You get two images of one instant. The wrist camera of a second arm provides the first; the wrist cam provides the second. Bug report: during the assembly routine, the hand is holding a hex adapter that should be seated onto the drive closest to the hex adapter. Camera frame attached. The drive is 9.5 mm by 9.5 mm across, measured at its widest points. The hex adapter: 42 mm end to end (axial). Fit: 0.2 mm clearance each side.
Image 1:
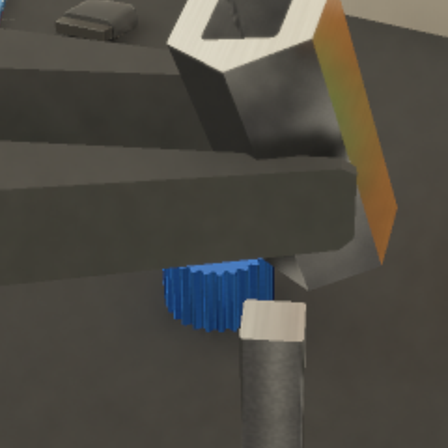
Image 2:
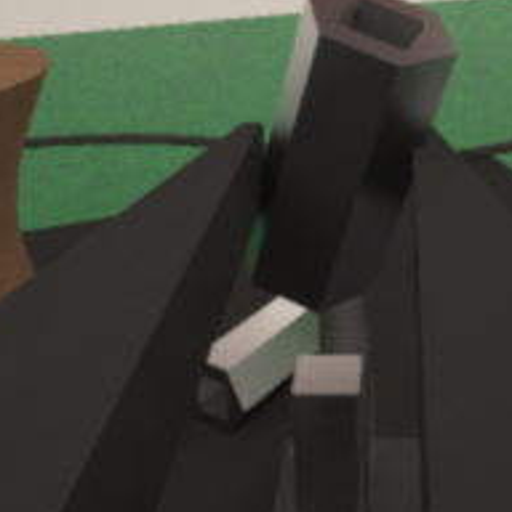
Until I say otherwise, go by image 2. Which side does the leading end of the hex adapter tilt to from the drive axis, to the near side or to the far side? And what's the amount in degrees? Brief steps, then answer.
If it were straight, the hex adapter would be seen about 63° from end-on
It's seen about 48° from end-on
Its back end leans 63 - 48 = 15° to the near side, so its leading end points to the far side
=> Far side, 15 degrees

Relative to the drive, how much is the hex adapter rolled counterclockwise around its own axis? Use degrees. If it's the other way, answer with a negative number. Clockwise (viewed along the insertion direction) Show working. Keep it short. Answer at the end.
Across its leading end, its midline runs from [247, 235] to [368, 288]
Matched to the drive, that would run from [242, 246] to [371, 277]
So it's rolled about 15° clockwise
=> -15

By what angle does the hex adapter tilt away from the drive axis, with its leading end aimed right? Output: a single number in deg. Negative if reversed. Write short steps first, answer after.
Leading end at [307, 261]
30 mm back along its center line: [358, 98]
If it were straight, that would be at [302, 69]
The difference has a component of 54.3 px right
At about 7.24 px/mm, that's 54.3 / 7.24 = 7.5 mm
Its back end leans asin(7.5 / 30) = 14° that way, so its leading end points left
=> -14

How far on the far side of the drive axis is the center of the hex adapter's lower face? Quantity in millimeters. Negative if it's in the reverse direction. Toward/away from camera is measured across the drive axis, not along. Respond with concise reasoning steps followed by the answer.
Image 2: leading end at [307, 261], drive at [327, 374]
Image 1: leading end at [327, 233], drive at [273, 320]
Let g be the gap along the axis, d the offset away from image 2's camera, and s the offset to the right in image 2
s ≈ -2.6 mm
In image 2 it looks 15.9 mm out along the axis: 0.83 g + 0.56 d + 0.01 s = 15.9
In image 1 it looks 7.9 mm across the axis (right is positive): 1.0 d + 0.04 s = 7.9
Solving: g = 13.8 mm, d = 8.0 mm
=> 8.0
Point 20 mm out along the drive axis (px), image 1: [273, 208]
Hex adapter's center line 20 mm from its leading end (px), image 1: [294, 138]
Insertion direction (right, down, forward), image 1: [0.07, 0.86, 0.50]
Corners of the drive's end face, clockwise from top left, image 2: [298, 355], [361, 355], [358, 394], [291, 394]
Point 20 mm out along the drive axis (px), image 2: [325, 247]
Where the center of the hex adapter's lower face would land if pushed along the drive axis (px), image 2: [309, 344]
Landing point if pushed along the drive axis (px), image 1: [325, 309]

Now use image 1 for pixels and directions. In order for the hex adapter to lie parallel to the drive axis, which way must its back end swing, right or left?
Right

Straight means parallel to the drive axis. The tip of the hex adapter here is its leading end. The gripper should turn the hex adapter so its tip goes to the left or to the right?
So the tip goes to the left.

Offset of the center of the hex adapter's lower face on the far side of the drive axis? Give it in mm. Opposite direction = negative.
3.2

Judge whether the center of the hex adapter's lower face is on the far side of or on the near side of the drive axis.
Far side
